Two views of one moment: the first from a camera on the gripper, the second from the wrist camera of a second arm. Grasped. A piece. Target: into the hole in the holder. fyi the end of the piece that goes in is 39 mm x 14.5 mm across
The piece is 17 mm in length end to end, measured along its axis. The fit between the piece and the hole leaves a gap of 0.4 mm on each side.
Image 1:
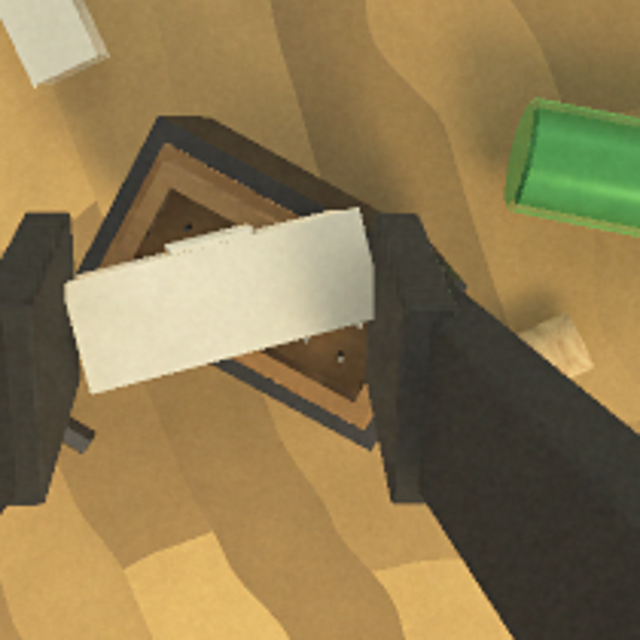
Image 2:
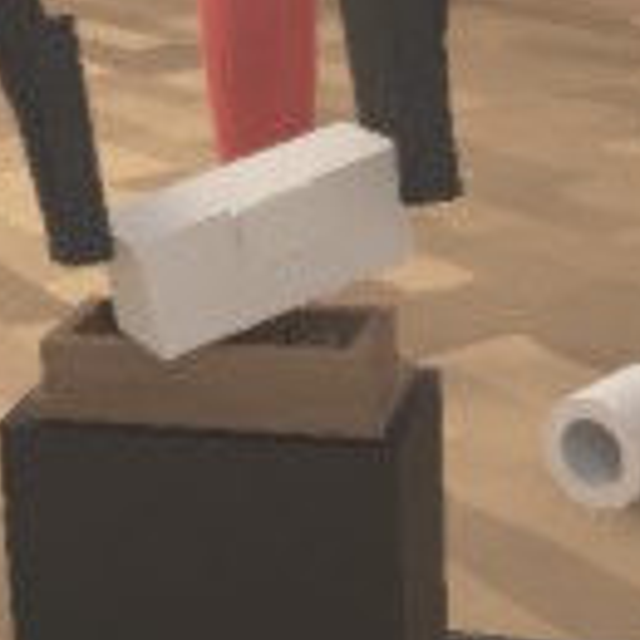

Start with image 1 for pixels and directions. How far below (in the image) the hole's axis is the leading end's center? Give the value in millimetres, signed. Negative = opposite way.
-1
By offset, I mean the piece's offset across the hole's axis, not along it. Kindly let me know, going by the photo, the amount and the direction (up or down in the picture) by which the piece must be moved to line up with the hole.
Down, 1 mm
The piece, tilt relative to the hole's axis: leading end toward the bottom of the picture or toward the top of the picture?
Down
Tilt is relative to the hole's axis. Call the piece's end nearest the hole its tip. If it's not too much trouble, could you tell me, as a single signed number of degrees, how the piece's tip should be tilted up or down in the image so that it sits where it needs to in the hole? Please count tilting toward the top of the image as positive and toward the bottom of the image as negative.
+4°
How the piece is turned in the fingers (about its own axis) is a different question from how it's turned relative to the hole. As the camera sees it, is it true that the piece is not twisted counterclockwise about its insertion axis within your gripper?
No
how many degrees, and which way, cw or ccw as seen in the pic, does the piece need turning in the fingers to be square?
14° cw
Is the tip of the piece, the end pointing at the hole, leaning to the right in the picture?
No
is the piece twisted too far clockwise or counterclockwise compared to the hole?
counterclockwise
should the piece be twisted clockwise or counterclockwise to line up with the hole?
clockwise
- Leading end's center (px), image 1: (215, 290)
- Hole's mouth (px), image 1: (263, 296)
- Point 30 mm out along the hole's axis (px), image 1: (249, 332)
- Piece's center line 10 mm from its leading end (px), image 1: (221, 296)
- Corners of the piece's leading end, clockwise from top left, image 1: (72, 276), (331, 210), (354, 304), (98, 372)
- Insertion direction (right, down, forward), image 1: [0.05, -0.16, 0.99]
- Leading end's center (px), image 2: (268, 294)
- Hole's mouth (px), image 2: (219, 323)
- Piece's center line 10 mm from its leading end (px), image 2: (253, 228)
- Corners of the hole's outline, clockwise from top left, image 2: (64, 335), (101, 300), (373, 312), (349, 349)
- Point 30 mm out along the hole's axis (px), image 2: (208, 110)
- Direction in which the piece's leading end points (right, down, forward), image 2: [0.21, 0.92, 0.33]
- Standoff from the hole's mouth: 4 mm
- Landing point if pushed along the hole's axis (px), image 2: (269, 321)
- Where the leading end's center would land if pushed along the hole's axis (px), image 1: (218, 287)
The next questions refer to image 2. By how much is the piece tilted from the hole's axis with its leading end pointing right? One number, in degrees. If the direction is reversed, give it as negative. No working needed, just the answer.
9
